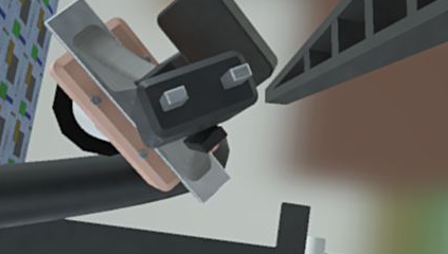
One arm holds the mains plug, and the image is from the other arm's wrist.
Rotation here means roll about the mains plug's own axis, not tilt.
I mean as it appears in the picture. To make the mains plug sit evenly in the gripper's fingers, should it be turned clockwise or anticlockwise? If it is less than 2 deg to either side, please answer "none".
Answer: Anticlockwise
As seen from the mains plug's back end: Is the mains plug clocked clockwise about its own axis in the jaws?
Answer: No
